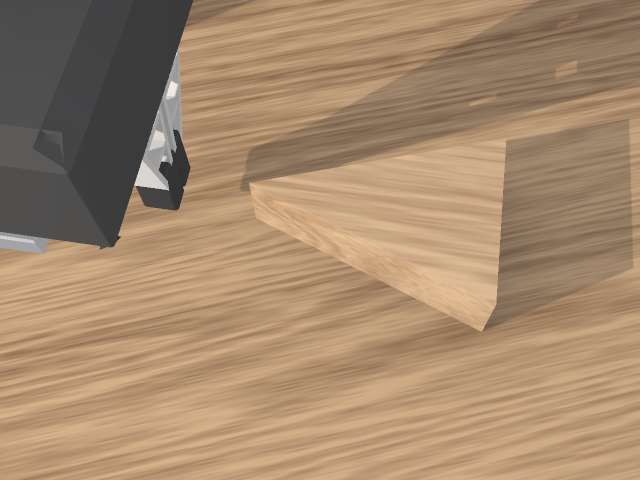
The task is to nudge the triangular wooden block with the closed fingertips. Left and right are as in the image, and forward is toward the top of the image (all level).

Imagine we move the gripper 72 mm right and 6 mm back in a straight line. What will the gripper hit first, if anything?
The triangular wooden block
